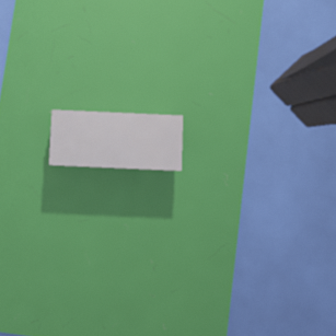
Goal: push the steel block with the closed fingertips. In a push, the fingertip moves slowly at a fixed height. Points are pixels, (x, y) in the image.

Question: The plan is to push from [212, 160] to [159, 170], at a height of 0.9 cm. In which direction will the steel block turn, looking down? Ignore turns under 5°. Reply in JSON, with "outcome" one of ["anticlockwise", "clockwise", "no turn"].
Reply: {"outcome": "clockwise"}
